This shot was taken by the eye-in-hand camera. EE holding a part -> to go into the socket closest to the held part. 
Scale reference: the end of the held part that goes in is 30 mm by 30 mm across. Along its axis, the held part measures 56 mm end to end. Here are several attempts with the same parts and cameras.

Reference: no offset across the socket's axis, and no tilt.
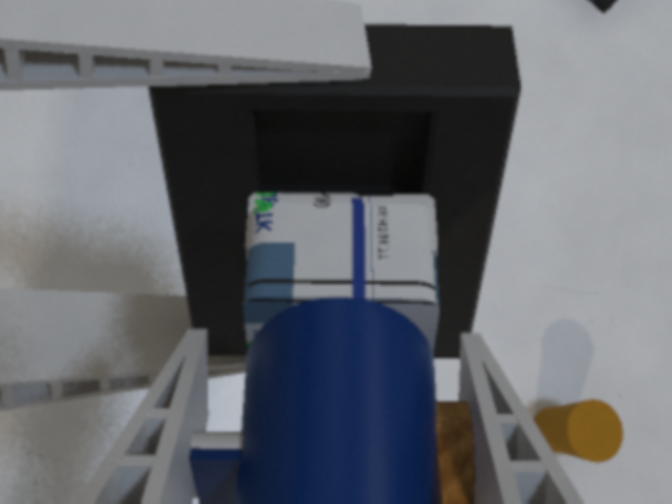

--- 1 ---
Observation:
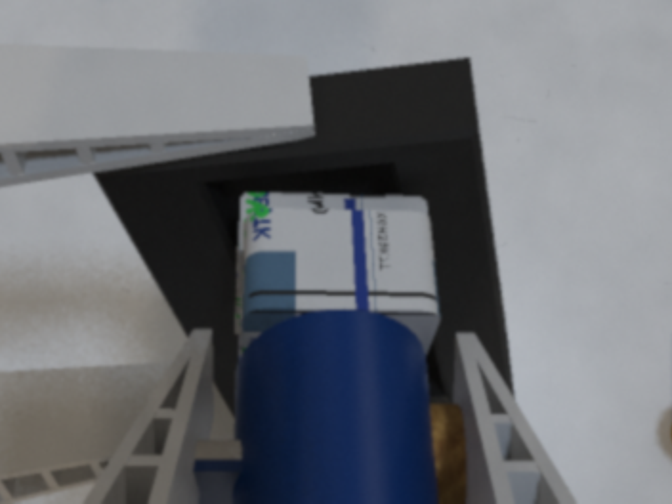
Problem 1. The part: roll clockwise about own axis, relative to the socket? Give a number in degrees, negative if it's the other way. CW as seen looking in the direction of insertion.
16
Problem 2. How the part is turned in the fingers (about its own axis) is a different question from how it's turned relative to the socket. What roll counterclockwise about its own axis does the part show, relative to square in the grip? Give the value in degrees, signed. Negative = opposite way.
-5
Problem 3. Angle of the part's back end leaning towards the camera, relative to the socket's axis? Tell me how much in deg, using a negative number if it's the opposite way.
-4
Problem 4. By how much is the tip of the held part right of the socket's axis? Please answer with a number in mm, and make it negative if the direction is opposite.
2.1
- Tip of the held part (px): [325, 238]
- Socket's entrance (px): [313, 229]
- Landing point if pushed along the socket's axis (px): [325, 229]

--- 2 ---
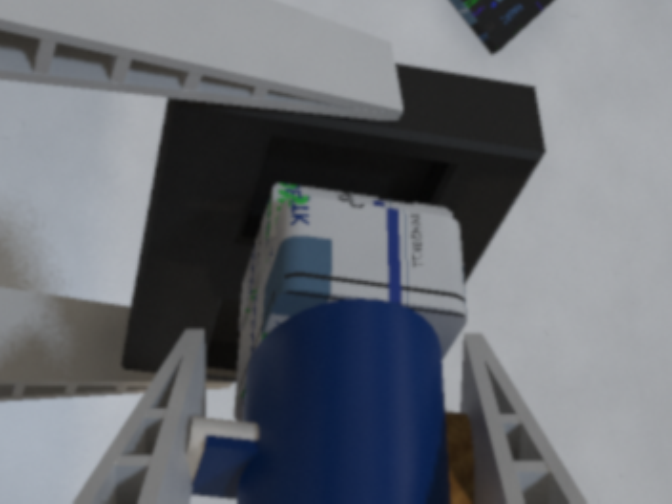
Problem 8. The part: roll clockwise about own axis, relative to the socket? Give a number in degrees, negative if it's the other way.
0
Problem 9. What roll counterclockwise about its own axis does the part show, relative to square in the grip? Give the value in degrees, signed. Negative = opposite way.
-13
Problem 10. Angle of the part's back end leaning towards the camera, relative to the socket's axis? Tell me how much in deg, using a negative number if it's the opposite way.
0
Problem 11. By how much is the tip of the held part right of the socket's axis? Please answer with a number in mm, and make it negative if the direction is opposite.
0.4
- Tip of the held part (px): [342, 242]
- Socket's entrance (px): [341, 205]
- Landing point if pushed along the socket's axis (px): [343, 206]

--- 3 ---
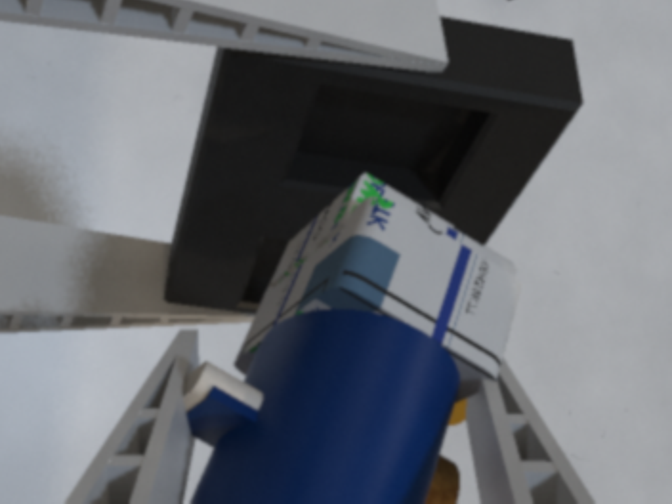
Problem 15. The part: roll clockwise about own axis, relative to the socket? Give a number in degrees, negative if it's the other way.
12
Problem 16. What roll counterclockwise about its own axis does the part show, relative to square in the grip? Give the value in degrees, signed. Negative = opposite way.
-26
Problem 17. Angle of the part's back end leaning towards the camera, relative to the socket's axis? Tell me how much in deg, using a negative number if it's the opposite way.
3
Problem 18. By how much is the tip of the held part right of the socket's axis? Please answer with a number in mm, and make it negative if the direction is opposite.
2.6
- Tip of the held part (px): [399, 248]
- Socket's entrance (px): [383, 151]
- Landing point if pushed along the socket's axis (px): [397, 148]

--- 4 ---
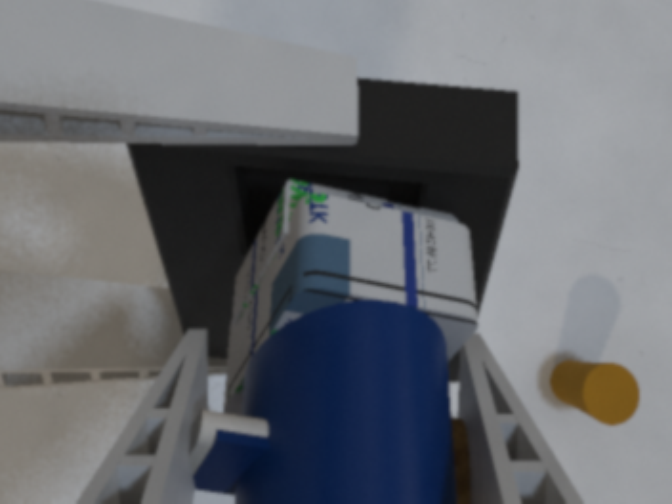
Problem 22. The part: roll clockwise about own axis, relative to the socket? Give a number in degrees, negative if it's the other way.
19
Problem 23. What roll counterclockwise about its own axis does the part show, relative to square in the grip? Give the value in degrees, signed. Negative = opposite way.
-19
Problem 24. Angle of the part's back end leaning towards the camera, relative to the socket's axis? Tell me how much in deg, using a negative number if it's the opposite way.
7
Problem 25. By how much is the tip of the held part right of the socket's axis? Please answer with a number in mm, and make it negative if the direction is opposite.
3.1
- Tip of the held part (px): [342, 242]
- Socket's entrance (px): [327, 222]
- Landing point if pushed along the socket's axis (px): [344, 224]
